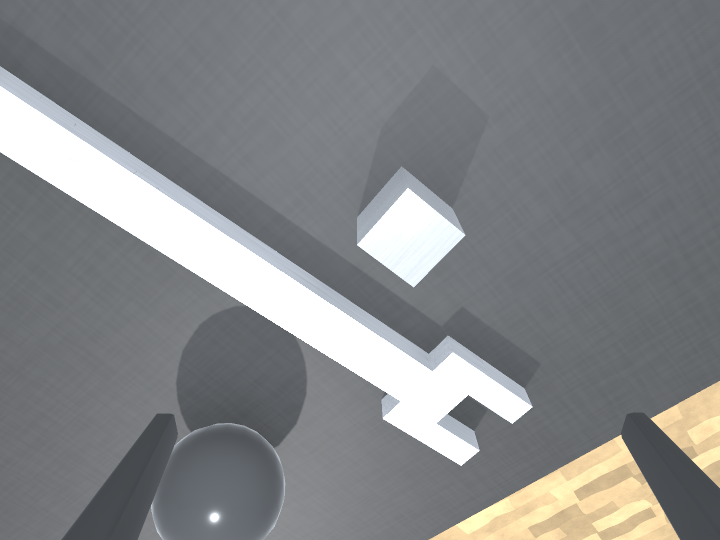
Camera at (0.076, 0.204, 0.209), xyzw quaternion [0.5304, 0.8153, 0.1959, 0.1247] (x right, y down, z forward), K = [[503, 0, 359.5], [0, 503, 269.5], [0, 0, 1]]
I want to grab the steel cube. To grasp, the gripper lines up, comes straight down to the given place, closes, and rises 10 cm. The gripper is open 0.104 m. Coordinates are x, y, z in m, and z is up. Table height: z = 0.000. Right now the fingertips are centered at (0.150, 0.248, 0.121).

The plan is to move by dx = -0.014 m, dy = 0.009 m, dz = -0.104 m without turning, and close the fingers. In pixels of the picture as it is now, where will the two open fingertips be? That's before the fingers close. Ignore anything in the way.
(288, 222) and (542, 223)

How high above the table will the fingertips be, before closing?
0.017 m

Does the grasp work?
Yes.
